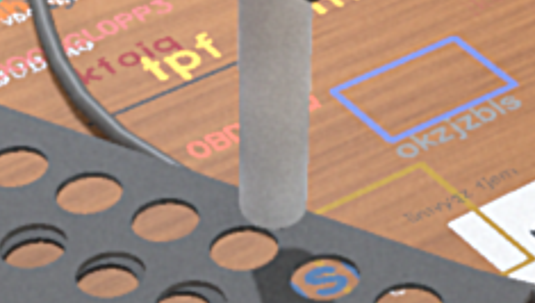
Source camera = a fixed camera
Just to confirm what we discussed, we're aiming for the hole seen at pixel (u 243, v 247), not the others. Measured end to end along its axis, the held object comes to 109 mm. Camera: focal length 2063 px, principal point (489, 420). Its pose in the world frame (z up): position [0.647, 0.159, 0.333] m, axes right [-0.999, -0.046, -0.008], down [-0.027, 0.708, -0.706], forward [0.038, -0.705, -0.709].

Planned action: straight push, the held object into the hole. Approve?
No. Swing the held object's top 4° left and 9° away from the camera, pivoting on its tip. Move the held object 7 mm left and 2 mm towards the camera. Then slide it straight in.

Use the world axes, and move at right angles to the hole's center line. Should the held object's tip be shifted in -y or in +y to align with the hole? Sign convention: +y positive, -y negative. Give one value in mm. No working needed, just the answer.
4

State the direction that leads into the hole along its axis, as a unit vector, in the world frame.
[0.00, 0.00, -1.00]

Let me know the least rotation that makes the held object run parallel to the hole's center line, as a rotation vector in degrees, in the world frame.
[8, 6, 0]

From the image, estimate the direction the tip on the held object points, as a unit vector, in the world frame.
[0.11, -0.14, -0.98]
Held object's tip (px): (273, 206)
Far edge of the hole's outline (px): (241, 225)
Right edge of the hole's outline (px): (278, 244)
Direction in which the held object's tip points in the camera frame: [-0.09, 0.59, 0.80]
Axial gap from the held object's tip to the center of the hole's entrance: 8 mm
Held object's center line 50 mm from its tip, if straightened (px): (251, 5)
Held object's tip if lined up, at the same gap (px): (240, 217)
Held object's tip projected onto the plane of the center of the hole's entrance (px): (276, 236)
